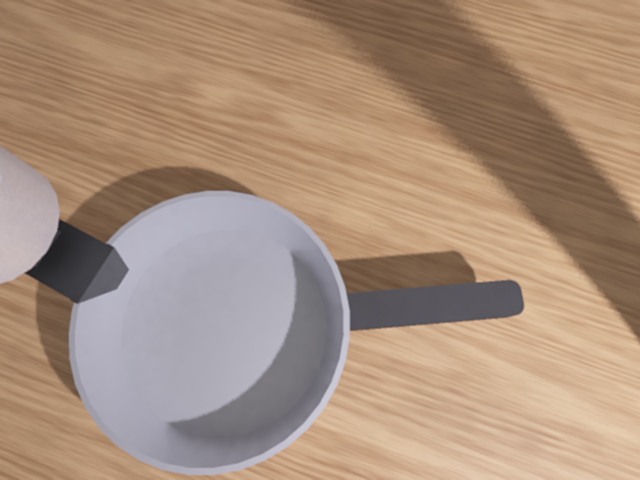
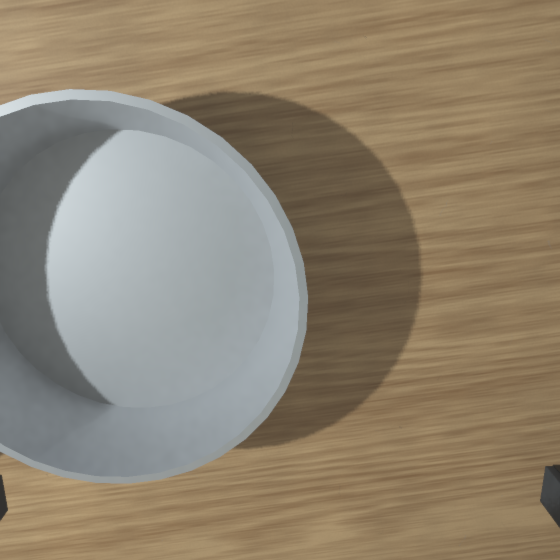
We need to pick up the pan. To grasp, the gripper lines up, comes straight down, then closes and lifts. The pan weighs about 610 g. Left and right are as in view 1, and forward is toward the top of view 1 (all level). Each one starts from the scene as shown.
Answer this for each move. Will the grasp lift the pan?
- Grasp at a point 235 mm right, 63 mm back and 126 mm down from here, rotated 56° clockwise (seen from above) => No.
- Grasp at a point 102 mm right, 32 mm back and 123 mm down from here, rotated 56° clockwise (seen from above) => No.
